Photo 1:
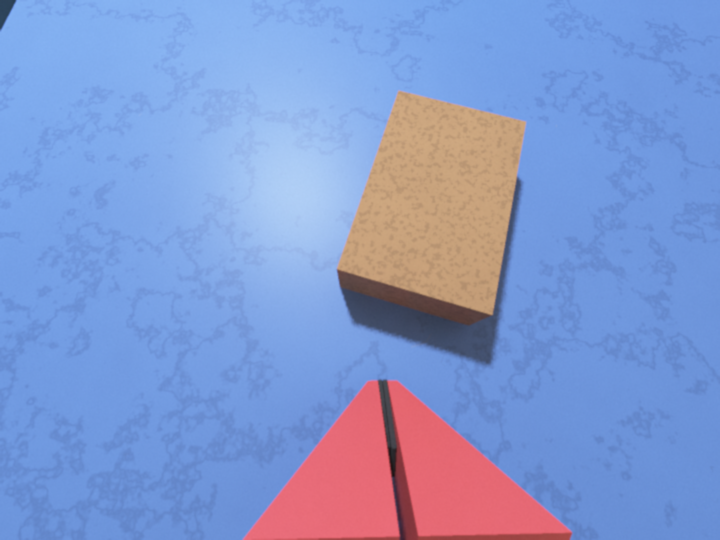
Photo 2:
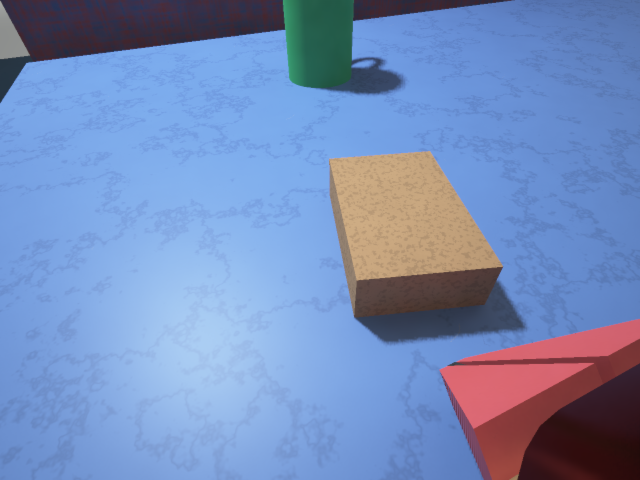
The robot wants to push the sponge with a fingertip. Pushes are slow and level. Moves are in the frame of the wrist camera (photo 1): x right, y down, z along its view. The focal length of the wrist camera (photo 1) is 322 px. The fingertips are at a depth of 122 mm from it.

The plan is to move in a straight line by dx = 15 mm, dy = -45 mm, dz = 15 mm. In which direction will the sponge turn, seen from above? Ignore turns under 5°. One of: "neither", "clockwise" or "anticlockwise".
neither
